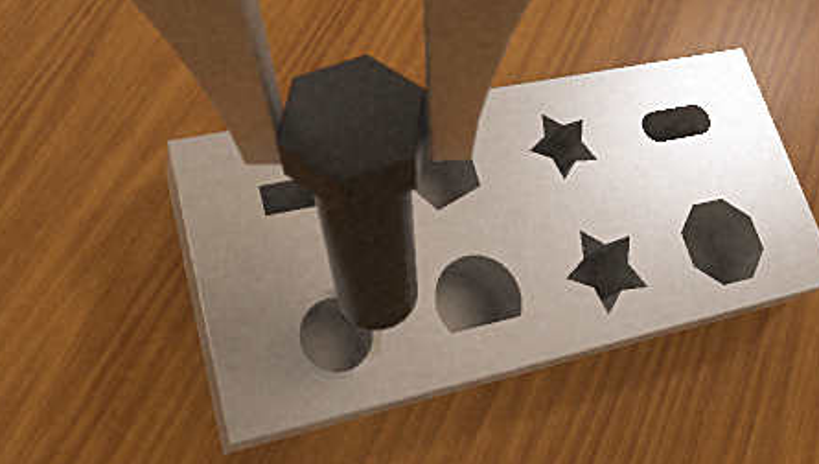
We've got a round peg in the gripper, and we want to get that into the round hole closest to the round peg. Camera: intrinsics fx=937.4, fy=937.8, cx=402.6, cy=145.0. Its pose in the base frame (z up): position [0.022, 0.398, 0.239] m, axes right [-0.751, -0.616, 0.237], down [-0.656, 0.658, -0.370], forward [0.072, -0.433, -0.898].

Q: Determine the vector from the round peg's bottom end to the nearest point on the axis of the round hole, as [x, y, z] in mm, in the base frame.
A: [1.1, 1.7, 0.0]

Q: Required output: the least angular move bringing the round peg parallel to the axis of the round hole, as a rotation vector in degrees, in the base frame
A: [0, -20, 0]

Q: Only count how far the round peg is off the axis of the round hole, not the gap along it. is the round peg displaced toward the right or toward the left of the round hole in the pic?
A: toward the right

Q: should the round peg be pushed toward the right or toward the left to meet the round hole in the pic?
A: toward the left

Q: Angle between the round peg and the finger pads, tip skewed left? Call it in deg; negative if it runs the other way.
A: 0

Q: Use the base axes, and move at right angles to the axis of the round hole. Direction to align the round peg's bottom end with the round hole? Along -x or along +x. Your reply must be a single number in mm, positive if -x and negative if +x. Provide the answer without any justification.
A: -1.1

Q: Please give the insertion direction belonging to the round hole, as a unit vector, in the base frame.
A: [0.00, 0.00, -1.00]

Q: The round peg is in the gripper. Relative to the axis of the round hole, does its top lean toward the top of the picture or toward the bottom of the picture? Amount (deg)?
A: up, 13°

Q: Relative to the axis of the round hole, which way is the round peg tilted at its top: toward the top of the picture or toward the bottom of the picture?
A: up

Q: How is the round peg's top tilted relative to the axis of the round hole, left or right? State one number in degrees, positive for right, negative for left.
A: -16

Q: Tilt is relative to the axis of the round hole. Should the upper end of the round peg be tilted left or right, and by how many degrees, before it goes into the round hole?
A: Right, 16 degrees

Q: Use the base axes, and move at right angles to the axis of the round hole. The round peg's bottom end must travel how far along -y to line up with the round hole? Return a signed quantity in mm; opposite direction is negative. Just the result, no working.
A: -1.7

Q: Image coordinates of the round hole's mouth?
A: (337, 333)

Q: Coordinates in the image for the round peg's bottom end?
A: (377, 297)

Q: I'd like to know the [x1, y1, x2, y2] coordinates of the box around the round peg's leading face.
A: [347, 270, 408, 325]

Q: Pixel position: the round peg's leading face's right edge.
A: (407, 295)

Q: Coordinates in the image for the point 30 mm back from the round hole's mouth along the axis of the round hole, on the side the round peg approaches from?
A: (363, 304)

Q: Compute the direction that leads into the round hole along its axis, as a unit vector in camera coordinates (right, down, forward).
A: [-0.24, 0.37, 0.90]

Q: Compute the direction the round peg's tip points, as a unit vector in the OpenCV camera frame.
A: [0.04, 0.58, 0.82]

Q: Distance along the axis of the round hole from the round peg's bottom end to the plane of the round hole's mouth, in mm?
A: Hard to tell when looking along the axis: roughly 28 to 51 mm. A look from the side would settle it.

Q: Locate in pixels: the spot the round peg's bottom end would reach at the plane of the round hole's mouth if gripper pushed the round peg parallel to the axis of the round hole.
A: (345, 330)

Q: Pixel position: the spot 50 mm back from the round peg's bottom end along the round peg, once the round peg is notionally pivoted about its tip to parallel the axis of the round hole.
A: (448, 222)

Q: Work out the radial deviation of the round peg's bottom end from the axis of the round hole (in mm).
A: 2.0 mm
